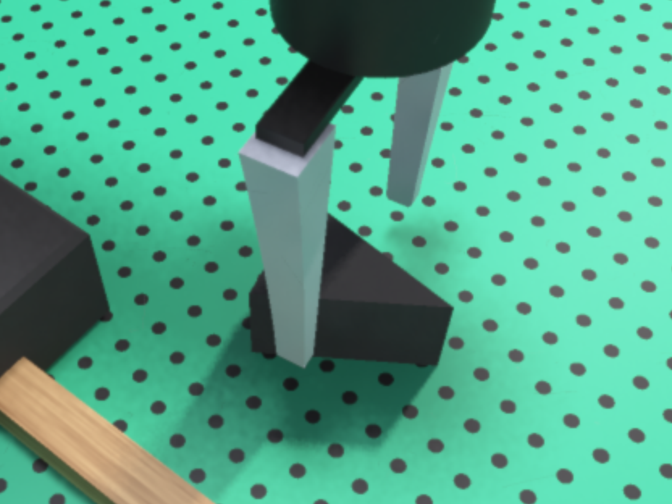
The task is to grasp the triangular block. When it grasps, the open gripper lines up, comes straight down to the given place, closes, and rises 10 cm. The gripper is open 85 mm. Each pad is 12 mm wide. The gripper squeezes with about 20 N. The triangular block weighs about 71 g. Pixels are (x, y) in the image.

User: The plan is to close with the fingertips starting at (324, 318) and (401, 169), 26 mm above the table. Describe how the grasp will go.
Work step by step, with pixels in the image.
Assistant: Way in: a finger hits the triangular block at (337, 300).
Answer: A finger hits the triangular block on the way in.
